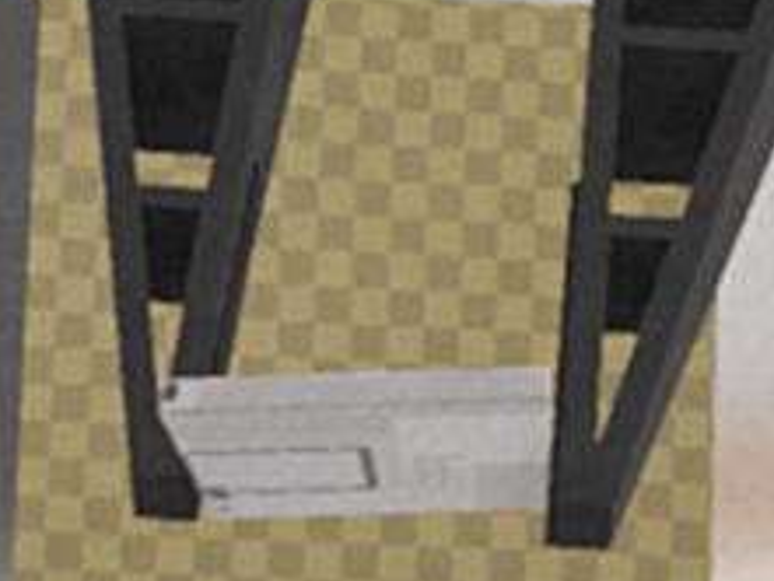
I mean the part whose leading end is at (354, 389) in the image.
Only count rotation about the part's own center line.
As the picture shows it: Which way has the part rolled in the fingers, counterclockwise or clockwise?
Counterclockwise

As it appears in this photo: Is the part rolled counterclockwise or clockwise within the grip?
Counterclockwise
